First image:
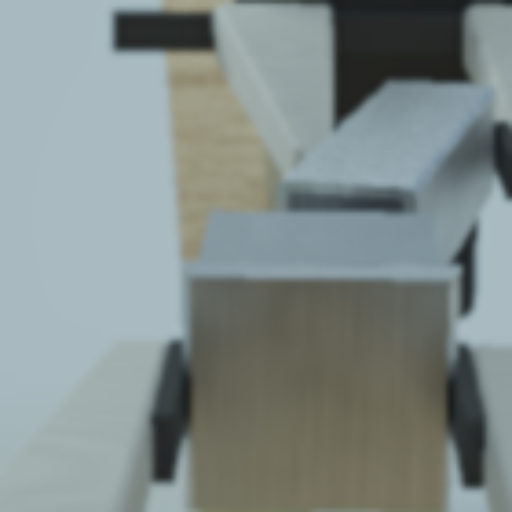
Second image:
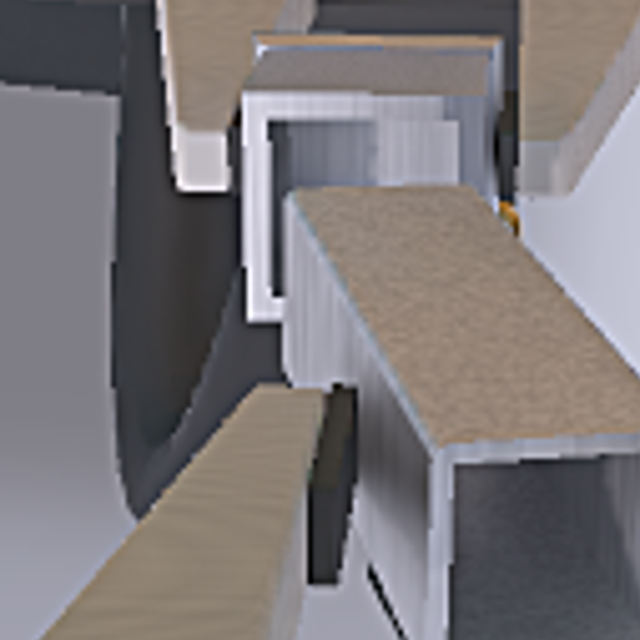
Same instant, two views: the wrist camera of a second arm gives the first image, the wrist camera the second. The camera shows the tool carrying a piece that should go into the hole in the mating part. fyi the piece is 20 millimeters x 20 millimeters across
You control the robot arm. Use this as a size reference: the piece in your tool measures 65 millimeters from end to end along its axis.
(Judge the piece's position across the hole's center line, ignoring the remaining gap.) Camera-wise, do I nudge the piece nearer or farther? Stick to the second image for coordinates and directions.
farther
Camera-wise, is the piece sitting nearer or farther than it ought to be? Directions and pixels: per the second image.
nearer
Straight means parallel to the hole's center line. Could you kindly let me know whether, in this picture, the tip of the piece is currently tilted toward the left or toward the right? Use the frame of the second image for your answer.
The tip is tilted toward the left.
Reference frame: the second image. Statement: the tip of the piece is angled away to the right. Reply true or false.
false
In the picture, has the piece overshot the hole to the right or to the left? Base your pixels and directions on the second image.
It has overshot to the right.
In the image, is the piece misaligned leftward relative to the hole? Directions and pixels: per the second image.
No
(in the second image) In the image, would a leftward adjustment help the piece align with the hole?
Yes
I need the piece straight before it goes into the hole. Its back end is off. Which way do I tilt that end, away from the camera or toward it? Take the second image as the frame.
Away from the camera.
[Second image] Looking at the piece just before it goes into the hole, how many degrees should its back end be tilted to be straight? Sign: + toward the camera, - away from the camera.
-4°
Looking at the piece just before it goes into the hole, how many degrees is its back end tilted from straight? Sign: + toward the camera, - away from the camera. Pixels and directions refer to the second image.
+4°
